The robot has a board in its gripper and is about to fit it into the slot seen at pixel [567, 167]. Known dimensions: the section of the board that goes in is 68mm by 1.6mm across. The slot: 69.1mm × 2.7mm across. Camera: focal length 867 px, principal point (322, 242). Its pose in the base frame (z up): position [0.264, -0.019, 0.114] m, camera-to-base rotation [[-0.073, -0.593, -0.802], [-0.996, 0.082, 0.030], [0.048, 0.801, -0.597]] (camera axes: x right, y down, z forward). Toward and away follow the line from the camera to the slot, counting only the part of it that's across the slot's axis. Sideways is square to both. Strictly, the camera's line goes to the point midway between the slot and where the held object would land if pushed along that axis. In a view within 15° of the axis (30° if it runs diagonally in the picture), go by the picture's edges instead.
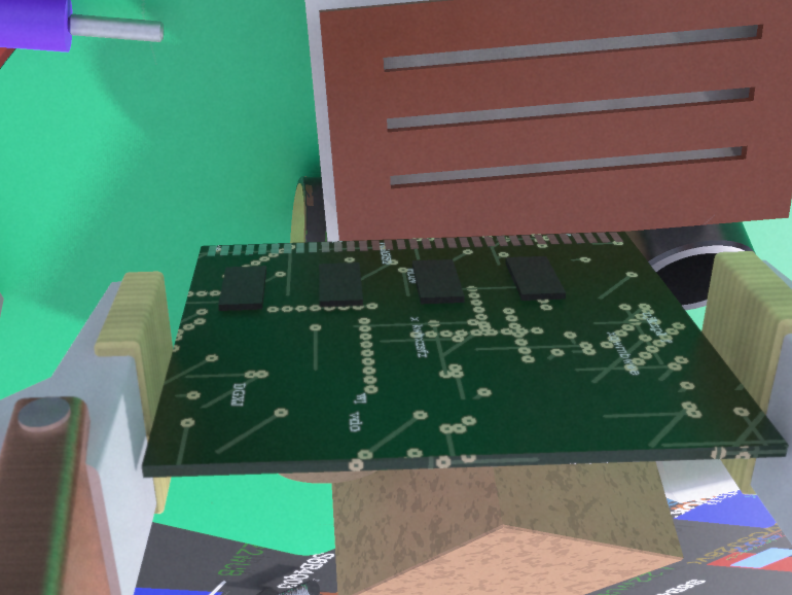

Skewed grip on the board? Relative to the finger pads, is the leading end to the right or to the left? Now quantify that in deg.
0.0°
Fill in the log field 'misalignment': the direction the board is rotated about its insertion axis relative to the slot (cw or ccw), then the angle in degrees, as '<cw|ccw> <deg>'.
cw 3.0
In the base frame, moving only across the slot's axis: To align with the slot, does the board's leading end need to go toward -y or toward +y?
-y
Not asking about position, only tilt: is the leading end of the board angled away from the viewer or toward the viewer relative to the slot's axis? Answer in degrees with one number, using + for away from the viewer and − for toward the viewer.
0.0
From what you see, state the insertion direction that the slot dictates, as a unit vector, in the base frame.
[-0.47, 0.00, -0.88]
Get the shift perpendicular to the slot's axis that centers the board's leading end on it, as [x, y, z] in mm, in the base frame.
[-2.1, -33.5, 1.1]
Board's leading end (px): (412, 242)
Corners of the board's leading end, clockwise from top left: (209, 245), (616, 230), (615, 239), (210, 253)
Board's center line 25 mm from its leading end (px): (431, 322)
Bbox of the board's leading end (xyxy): [209, 230, 616, 253]
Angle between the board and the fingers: 0.0°
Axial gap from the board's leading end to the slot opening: 32.4 mm
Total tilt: 0.0°
